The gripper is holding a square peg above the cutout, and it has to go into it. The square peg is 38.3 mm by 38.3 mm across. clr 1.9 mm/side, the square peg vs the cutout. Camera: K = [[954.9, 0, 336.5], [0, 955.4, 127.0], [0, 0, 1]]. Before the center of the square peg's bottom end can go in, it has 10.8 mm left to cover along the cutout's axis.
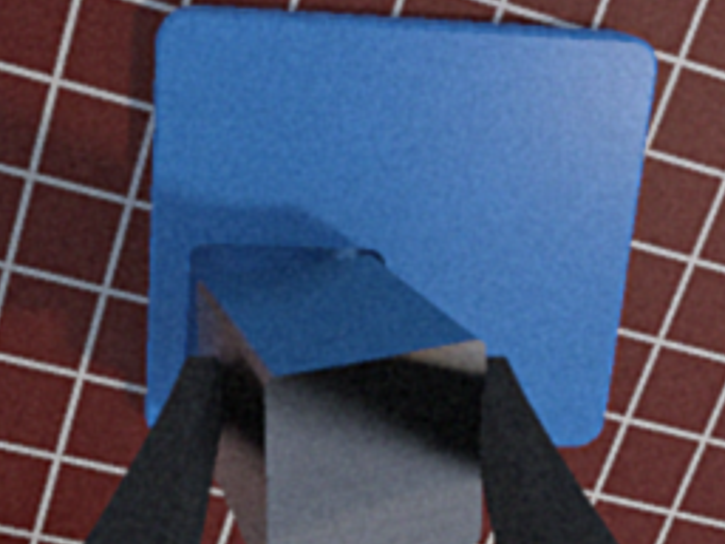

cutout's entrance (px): (283, 337)
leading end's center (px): (290, 354)
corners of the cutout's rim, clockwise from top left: (188, 242), (386, 249), (371, 425), (181, 423)
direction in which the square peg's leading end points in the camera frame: [-0.37, -0.19, 0.91]
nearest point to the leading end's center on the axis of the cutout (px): (285, 361)
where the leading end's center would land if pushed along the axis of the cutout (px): (288, 331)
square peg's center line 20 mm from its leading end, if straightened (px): (295, 405)
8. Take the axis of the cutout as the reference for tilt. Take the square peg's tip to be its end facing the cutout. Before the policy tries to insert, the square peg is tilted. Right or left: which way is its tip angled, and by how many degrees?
Left, 16 degrees
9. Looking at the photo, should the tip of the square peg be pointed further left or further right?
It should be pointed further right.
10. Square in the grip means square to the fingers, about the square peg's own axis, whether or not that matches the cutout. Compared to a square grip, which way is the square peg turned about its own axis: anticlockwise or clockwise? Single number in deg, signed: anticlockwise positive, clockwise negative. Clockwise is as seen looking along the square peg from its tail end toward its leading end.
0
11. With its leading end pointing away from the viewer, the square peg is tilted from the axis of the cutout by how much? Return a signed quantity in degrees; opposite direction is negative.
+1
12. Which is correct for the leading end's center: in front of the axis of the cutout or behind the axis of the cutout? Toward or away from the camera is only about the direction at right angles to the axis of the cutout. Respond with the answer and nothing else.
in front
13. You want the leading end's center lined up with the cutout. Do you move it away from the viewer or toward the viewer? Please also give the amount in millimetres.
1.3 mm away
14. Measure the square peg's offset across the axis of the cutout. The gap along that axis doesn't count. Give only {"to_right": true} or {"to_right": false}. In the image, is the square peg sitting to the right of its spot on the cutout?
{"to_right": true}
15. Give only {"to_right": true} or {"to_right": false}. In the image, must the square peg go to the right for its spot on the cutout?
{"to_right": false}
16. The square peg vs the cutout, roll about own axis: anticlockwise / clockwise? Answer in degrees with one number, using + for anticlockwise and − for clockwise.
+4
